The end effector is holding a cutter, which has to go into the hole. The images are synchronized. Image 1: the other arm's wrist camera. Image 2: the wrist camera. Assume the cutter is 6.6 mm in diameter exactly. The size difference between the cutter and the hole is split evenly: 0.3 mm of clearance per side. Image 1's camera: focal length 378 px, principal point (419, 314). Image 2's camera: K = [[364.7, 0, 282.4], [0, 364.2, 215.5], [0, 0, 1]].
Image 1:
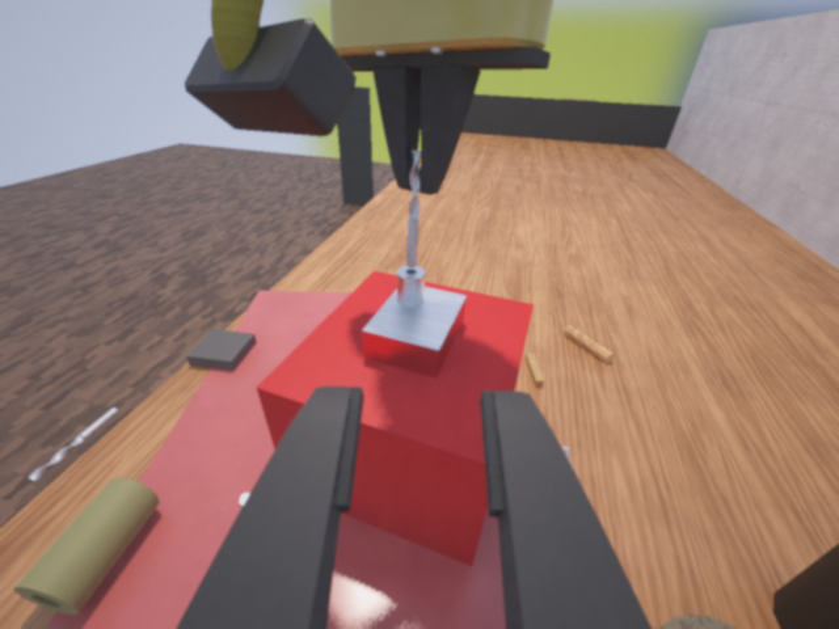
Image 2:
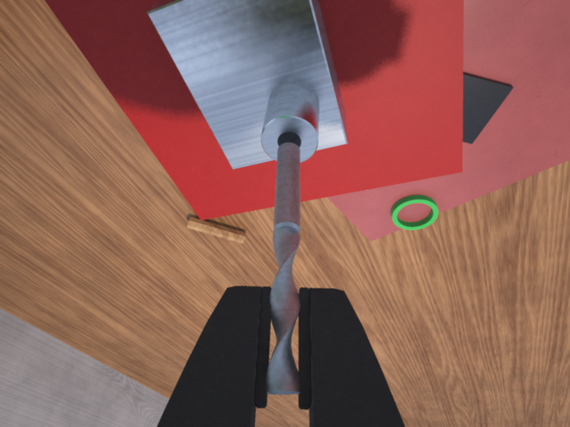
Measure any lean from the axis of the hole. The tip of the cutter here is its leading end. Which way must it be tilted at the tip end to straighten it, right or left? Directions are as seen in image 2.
right
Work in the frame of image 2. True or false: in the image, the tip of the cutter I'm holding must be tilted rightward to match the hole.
True
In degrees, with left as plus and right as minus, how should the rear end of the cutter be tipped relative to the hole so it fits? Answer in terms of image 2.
+4°
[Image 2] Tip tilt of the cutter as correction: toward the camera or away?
As correction, the tip should be tilted 6° away from the camera.
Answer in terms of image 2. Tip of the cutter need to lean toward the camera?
No
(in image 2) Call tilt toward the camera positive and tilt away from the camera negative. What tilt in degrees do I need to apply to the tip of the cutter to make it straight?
-6°
